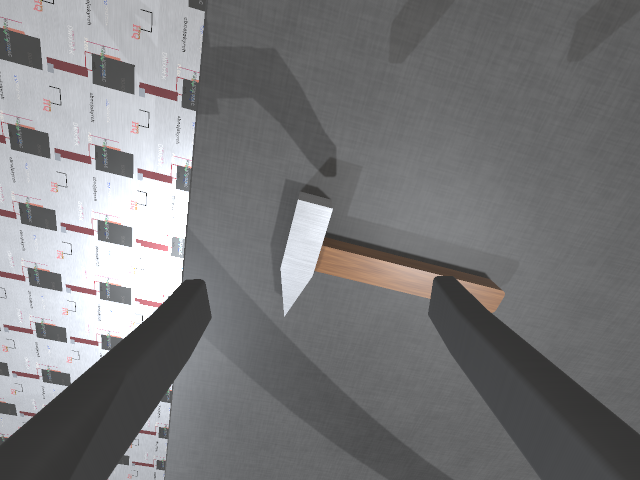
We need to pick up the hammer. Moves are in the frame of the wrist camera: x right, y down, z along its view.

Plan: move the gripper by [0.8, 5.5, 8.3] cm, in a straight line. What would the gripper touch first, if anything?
Nothing

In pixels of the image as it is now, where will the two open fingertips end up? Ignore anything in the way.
[264, 353] and [397, 351]

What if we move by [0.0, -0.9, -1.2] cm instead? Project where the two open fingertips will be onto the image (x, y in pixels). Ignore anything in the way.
[197, 284] and [442, 281]

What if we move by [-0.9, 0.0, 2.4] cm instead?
[210, 290] and [395, 287]
